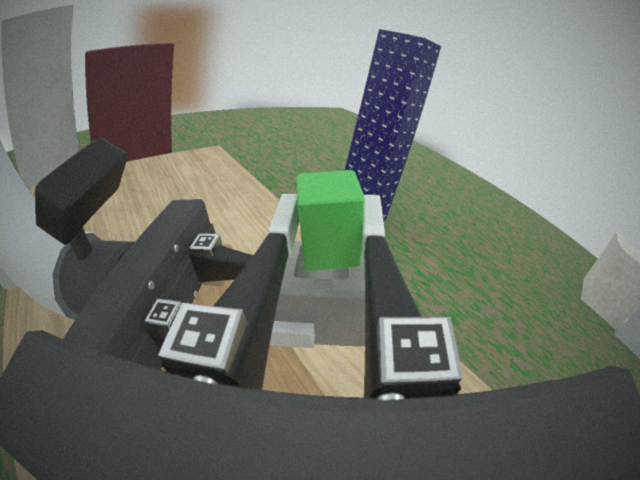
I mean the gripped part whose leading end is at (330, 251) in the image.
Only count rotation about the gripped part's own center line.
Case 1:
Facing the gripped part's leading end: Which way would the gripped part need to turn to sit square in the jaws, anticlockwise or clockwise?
anticlockwise

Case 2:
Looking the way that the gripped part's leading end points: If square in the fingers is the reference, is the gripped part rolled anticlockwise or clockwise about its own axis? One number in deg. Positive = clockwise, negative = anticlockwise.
-10

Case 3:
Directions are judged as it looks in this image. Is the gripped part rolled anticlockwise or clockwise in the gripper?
anticlockwise

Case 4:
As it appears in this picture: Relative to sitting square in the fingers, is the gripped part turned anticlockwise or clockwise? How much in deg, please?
anticlockwise, 10°
